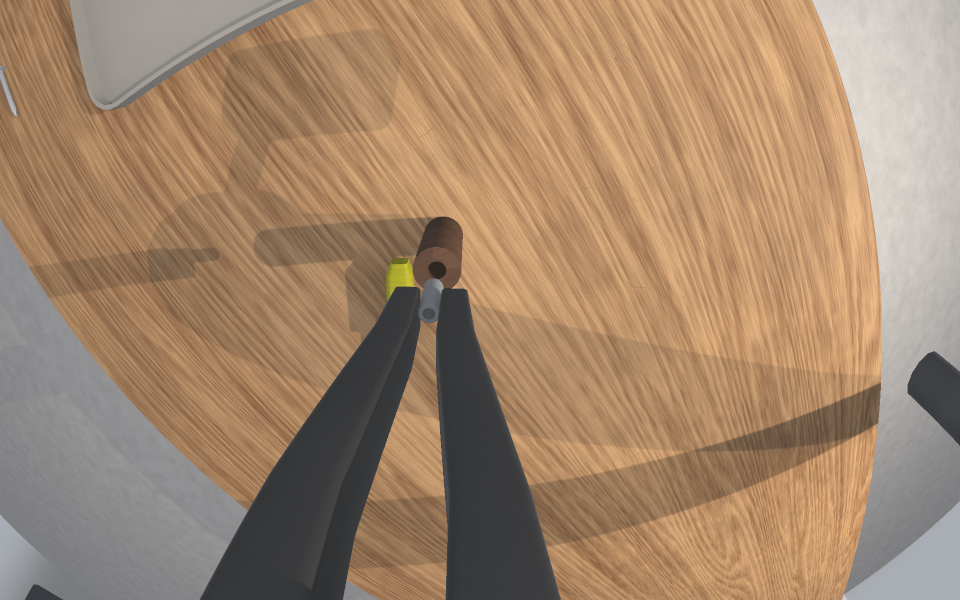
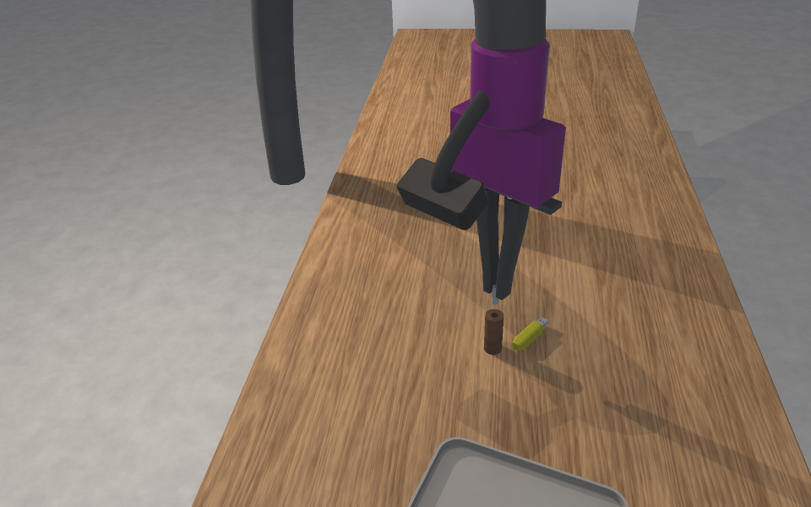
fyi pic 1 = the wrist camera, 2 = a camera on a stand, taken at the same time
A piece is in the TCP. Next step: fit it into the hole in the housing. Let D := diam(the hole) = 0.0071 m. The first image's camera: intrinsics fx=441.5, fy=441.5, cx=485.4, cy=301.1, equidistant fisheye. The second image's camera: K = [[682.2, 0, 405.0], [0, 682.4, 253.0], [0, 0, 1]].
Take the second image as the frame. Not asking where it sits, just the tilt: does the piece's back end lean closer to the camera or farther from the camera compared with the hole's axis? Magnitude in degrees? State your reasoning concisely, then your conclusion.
If it were straight, the piece would be seen about 50° from end-on
It's seen about 50° from end-on
Its back end leans 50 - 50 = 0°
Answer: 0°
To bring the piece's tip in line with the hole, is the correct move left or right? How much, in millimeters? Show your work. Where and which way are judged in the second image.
Leading end at (495, 302), hole at (494, 315)
Gap along the axis ≈ 16.2 mm
Pushed straight in, it lands at (494, 315)
Its miss has a component of 0.1 px left
Scale that way ≈ 1.03 px/mm
Offset = 0.1 / 1.03 = 0.1 mm
Answer: 0.1 mm right
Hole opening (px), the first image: (436, 270)
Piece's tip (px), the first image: (433, 287)
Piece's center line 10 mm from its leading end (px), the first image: (431, 299)
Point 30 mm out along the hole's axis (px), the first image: (430, 305)
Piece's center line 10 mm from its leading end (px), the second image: (495, 294)
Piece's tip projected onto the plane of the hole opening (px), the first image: (436, 269)
